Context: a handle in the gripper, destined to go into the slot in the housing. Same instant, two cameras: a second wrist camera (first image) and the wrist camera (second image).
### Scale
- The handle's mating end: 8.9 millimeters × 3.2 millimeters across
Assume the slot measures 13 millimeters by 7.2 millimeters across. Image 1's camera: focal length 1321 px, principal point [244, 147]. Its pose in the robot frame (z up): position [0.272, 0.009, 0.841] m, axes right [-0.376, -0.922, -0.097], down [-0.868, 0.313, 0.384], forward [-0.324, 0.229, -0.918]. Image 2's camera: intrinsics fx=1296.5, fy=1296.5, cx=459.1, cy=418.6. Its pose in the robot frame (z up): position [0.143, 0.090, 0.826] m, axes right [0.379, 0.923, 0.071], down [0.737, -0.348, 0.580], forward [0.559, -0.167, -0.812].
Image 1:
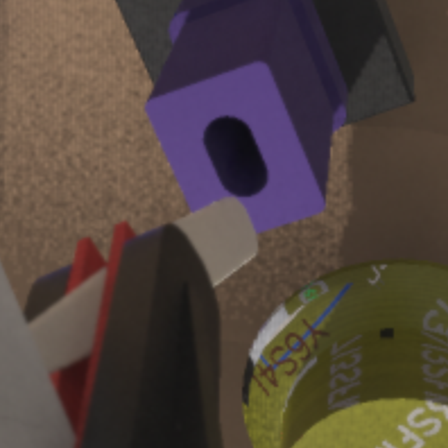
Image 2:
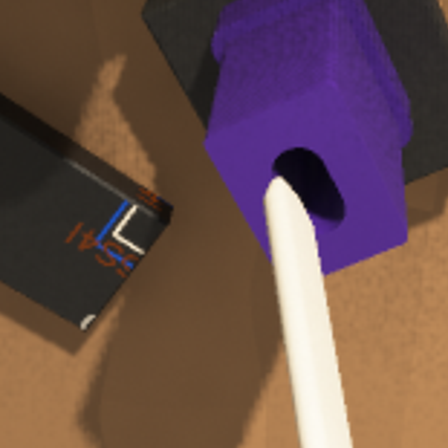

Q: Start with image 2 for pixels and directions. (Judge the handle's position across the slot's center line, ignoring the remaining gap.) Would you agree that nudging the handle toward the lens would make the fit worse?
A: Yes

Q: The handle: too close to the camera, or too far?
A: Too close

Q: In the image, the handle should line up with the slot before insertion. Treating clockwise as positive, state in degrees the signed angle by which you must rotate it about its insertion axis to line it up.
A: +5°

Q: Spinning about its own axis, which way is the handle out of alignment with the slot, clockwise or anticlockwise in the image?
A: It's out anticlockwise.

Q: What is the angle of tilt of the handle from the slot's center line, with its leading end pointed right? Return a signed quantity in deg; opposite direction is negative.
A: -9

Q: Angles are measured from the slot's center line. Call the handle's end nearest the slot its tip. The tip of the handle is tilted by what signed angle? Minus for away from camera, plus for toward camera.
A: +17°

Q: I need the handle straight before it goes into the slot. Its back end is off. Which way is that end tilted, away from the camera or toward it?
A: Away from the camera.

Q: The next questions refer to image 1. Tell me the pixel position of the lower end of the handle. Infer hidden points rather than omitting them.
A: [244, 223]

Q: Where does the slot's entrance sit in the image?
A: [235, 157]

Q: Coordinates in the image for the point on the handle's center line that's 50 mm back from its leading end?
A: [138, 288]

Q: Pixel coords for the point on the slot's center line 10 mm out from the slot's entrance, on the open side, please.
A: [228, 185]

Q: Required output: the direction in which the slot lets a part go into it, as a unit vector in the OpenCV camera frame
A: [0.10, -0.38, 0.92]

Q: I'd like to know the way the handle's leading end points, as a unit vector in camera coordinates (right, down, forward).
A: [0.21, -0.07, 0.97]

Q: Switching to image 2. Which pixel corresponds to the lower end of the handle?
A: [285, 192]

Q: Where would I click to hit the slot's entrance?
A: [309, 191]

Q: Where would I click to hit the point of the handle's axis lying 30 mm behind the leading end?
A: [315, 381]

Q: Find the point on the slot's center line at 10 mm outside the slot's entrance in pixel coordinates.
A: [307, 226]

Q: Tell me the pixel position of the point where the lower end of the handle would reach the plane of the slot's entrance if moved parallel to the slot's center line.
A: [288, 155]

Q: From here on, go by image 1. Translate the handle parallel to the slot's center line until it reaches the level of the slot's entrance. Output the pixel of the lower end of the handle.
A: [252, 190]

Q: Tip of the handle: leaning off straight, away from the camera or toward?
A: Away

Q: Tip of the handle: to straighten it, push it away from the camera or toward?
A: Toward
